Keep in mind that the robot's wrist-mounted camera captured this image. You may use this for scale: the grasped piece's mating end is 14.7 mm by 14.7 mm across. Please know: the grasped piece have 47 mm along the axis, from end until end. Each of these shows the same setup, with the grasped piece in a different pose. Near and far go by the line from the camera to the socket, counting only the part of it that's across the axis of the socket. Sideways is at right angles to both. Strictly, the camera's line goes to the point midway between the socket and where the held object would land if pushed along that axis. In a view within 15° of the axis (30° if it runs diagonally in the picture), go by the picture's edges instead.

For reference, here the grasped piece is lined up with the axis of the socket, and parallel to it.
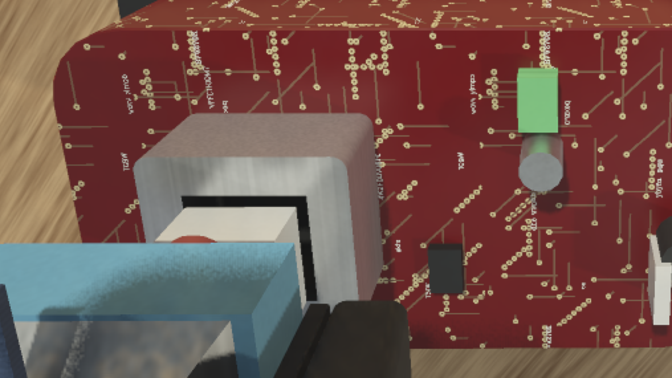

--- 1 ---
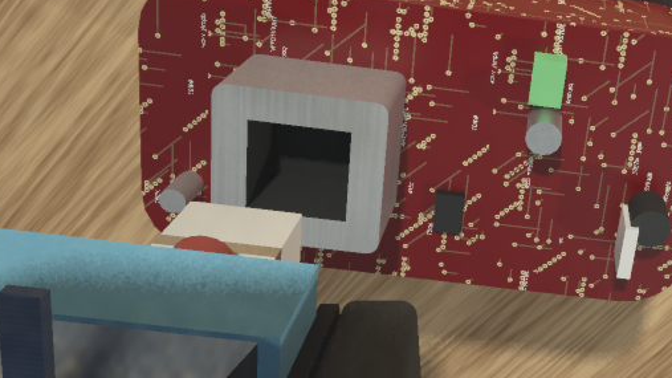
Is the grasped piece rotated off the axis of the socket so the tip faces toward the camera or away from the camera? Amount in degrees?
away, 0.2°
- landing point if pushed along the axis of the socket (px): (302, 171)

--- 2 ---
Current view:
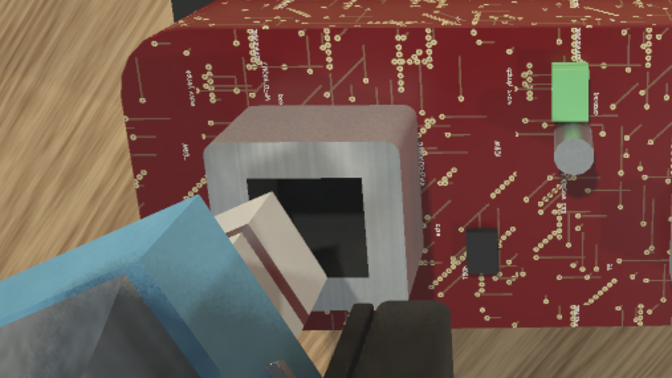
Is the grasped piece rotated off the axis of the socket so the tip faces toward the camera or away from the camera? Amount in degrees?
toward, 1.6°
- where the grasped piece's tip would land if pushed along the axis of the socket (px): (278, 217)

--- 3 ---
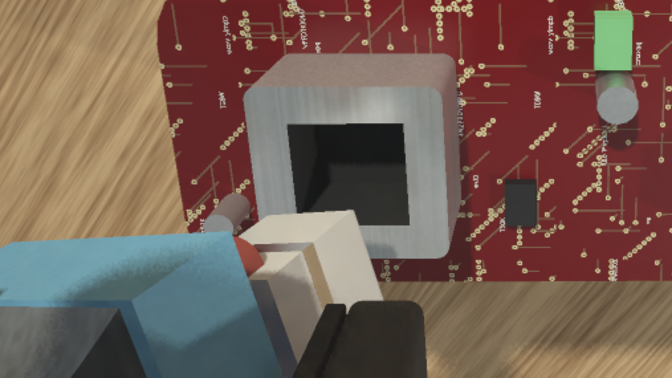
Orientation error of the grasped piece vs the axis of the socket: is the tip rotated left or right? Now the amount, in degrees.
right, 18.7°
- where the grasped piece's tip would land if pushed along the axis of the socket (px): (352, 213)

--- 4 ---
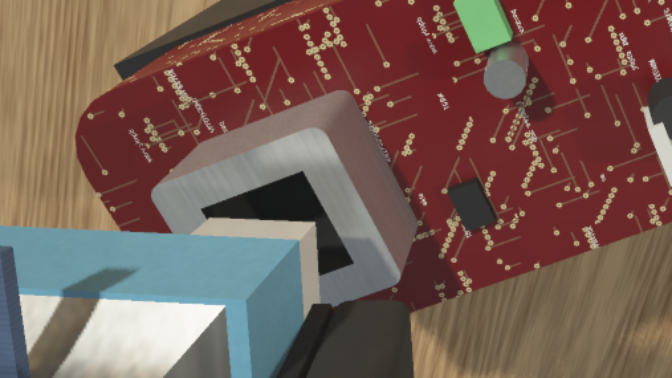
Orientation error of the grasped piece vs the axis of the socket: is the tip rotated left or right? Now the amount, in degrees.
right, 7.3°
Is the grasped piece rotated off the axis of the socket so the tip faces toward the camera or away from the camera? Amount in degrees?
away, 1.9°
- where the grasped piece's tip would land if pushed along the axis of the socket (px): (291, 231)

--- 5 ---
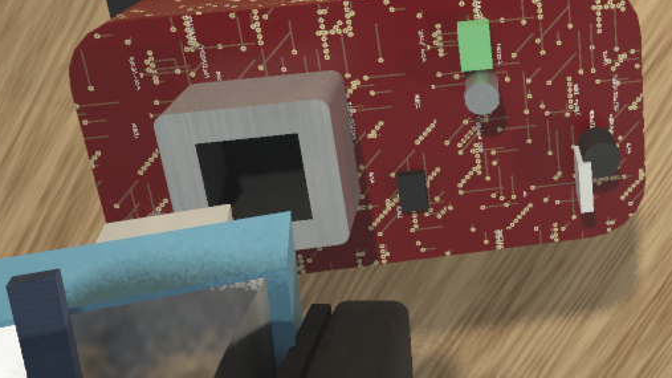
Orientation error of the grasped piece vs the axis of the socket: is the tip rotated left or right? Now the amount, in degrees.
left, 9.3°
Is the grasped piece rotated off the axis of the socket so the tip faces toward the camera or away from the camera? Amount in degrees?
away, 6.6°
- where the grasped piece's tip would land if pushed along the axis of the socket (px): (240, 162)

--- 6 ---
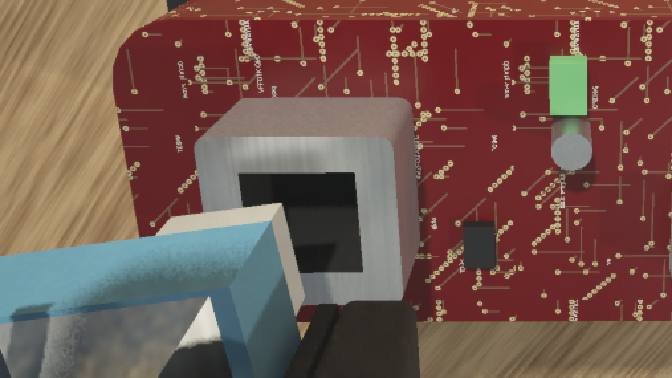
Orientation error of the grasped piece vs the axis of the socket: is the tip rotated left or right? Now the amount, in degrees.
left, 1.5°
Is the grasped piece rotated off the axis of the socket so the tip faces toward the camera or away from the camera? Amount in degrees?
away, 1.9°
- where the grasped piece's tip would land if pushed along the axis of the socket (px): (264, 222)

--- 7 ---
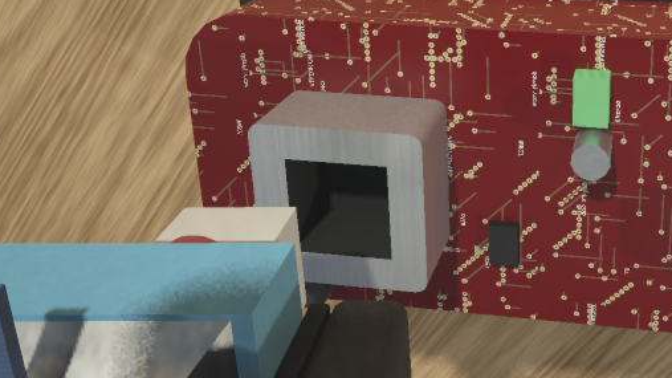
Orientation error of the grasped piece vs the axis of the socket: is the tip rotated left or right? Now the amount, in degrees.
left, 5.6°
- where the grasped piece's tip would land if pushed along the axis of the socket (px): (307, 186)
